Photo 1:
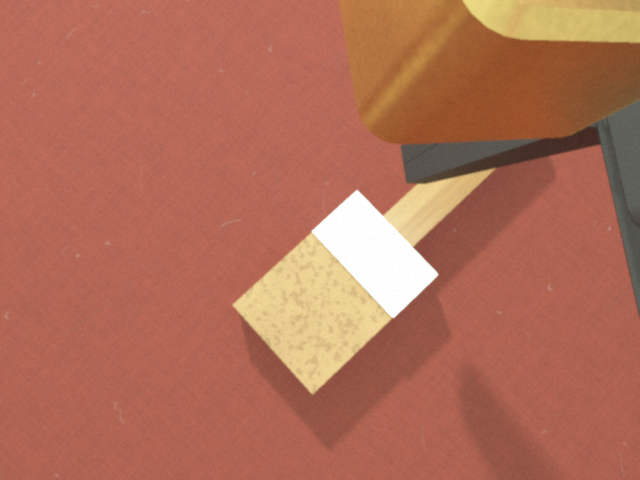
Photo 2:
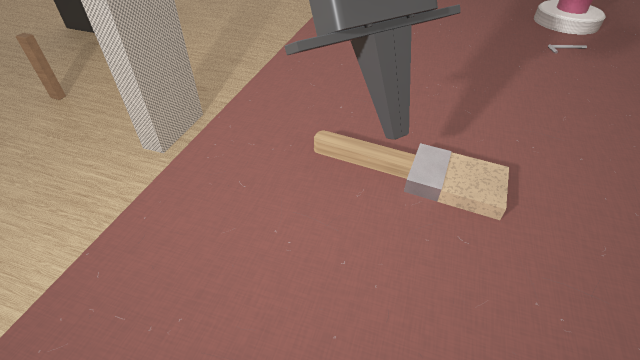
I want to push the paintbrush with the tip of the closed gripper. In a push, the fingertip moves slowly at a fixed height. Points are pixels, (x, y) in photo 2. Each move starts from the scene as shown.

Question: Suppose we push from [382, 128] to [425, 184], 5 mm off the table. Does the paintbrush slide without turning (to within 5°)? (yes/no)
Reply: no

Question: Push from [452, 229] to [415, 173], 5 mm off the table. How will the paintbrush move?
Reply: It slides along with almost no turn.

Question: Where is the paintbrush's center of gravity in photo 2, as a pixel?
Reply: [421, 169]

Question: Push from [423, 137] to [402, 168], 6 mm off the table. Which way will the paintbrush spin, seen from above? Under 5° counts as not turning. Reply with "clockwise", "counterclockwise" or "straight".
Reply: counterclockwise

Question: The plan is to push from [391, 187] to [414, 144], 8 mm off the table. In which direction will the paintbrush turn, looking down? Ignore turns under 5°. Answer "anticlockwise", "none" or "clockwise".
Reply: clockwise

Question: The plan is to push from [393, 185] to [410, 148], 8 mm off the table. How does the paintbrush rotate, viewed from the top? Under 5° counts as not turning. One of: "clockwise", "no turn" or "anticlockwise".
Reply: clockwise

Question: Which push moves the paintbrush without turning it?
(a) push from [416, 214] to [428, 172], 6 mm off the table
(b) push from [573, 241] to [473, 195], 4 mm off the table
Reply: (b)

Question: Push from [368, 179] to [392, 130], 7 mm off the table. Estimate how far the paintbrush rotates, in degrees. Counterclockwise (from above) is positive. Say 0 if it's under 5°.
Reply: -40

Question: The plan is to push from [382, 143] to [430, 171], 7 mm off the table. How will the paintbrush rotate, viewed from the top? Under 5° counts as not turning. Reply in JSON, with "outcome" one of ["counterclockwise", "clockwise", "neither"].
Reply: {"outcome": "neither"}
